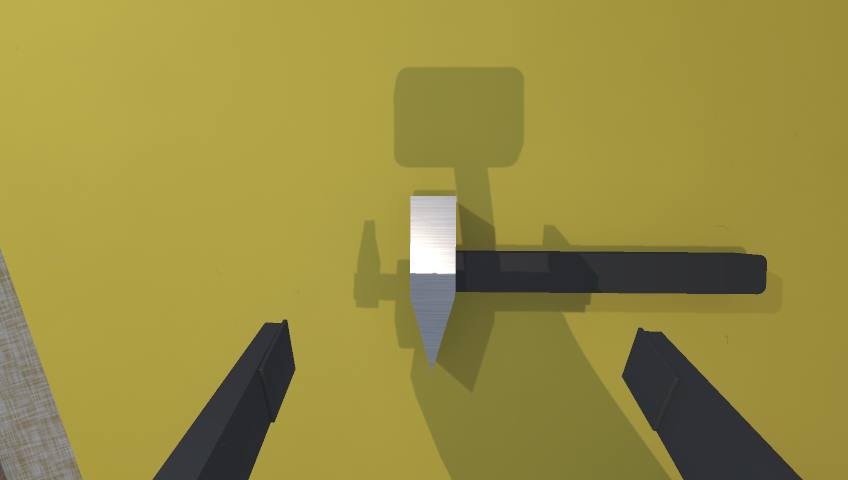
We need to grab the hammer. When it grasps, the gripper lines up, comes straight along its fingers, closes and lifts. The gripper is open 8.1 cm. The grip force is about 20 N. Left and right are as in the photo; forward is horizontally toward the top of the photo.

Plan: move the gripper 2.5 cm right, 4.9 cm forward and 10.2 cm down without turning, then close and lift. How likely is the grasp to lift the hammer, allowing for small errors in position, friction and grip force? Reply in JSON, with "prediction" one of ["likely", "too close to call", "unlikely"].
{"prediction": "too close to call"}
